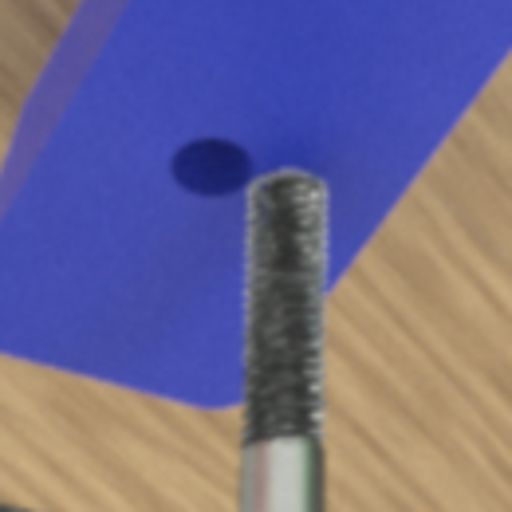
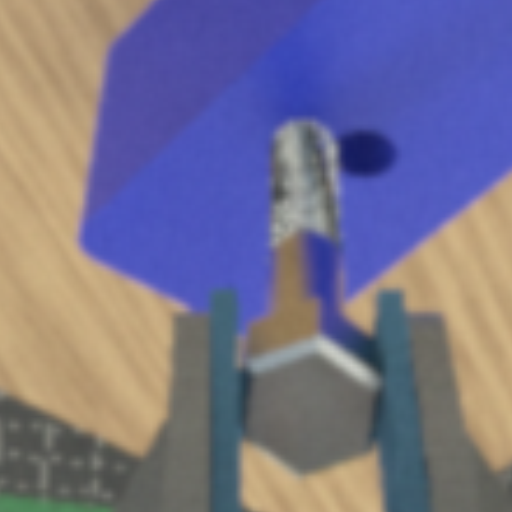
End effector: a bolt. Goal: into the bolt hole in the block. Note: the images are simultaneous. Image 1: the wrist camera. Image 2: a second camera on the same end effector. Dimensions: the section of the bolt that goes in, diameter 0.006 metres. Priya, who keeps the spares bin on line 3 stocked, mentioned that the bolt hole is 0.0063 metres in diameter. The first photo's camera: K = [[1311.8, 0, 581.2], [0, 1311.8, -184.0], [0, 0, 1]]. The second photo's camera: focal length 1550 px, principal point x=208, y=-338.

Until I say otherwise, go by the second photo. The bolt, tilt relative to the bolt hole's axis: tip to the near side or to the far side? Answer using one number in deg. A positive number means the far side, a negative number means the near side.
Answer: 22
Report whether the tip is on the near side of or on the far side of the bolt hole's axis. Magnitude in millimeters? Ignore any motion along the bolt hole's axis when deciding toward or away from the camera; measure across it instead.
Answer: near side, 1.9 mm
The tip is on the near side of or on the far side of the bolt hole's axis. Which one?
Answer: near side
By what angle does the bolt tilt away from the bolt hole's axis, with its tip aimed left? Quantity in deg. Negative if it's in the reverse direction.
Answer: 1
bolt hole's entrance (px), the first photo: x=212, y=168
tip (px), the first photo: x=287, y=184
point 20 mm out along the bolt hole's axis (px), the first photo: x=173, y=395
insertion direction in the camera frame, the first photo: [-0.11, -0.50, 0.86]
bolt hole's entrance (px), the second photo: x=363, y=154
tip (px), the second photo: x=302, y=149
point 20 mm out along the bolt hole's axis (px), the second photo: x=370, y=348
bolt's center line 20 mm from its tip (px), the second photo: x=305, y=269
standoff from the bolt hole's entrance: 1.1 mm
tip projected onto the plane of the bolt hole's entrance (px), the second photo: x=302, y=139
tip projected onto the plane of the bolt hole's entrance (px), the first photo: x=288, y=174
